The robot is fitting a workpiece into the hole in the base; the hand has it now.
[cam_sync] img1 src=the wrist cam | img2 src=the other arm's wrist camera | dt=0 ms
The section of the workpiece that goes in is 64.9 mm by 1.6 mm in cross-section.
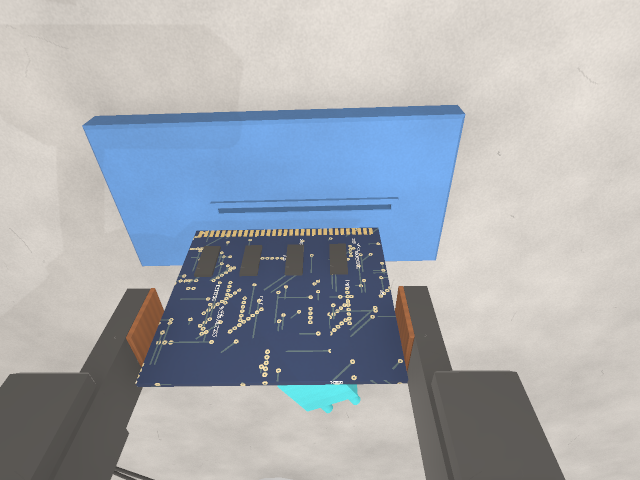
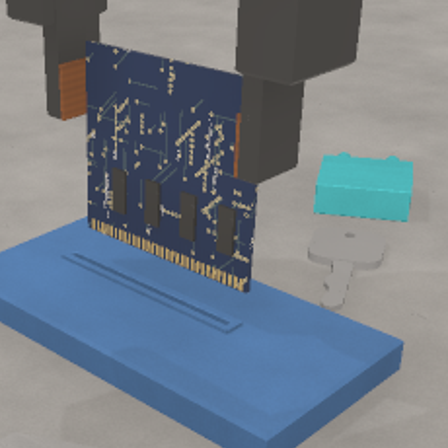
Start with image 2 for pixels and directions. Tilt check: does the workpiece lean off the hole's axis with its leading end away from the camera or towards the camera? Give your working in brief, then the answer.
If it were straight, the workpiece would be seen about 63° from end-on
It's seen about 65° from end-on
Its back end leans 65 - 63 = 2° away from the camera, so its leading end points towards the camera
Answer: Towards
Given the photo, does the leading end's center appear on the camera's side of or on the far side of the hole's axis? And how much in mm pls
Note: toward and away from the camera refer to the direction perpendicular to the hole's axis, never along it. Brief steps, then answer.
Image 2: leading end at (163, 257), hole at (145, 285)
Image 1: leading end at (287, 230), hole at (304, 209)
Let g be the gap along the axis, d the offset away from image 2's camera, and s the offset to the right in image 2
s ≈ 5.2 mm
In image 2 it looks 8.4 mm out along the axis: 0.88 g + 0.48 d = 8.4
In image 1 it looks -5.4 mm across the axis (right is positive): 0.77 d - 0.64 s = -5.4
Solving: g = 11.0 mm, d = -2.7 mm
Answer: 2.7 mm to the camera's side
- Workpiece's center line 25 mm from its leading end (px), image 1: (282, 280)
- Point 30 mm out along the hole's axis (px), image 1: (300, 261)
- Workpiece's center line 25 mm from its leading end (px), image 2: (165, 178)
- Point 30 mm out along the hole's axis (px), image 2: (145, 195)
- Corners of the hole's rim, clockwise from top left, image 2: (73, 254), (77, 252), (228, 320), (224, 323)
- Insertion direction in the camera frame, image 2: [0.02, 0.87, 0.50]
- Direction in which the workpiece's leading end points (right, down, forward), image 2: [0.01, 0.88, 0.48]
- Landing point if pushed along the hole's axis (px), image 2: (162, 289)
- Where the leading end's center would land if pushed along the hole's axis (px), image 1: (289, 213)
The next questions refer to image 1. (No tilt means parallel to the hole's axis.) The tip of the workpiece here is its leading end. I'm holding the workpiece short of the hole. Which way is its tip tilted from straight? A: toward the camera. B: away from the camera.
A
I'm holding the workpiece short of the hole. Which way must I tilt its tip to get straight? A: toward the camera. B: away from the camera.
B
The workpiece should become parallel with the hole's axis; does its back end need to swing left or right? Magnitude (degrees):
1° left
